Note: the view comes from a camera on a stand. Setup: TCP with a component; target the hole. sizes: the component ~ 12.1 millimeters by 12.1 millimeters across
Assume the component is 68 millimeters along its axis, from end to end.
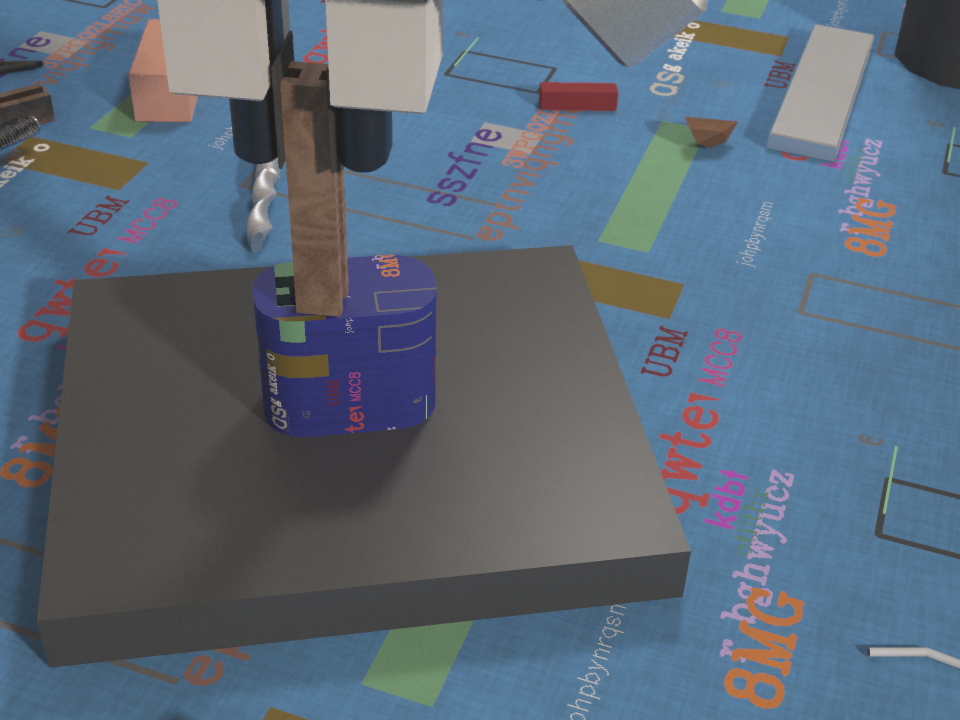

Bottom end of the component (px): (322, 301)
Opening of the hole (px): (301, 289)
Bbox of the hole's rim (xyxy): [275, 274, 327, 305]
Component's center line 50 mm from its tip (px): (314, 140)
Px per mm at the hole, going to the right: 3.6
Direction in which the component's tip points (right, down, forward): [-0.03, 0.77, 0.63]
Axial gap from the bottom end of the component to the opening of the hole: 2.0 mm
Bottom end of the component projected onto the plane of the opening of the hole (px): (323, 307)
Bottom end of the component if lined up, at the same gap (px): (300, 283)

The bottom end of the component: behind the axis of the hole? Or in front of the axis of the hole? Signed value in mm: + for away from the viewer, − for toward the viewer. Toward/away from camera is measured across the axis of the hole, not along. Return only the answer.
-8.8

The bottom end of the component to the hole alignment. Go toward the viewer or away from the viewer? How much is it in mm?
Away, 8.8 mm

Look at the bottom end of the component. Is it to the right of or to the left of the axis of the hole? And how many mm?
Right, 5.8 mm

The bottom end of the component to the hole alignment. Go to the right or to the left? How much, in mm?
Left, 5.8 mm

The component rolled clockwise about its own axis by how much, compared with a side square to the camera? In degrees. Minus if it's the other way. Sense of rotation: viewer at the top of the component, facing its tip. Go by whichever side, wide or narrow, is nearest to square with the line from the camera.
13.3

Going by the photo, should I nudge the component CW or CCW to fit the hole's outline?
Nudge it 15.8° CCW.

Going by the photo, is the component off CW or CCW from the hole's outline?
It's off 15.8° CW.
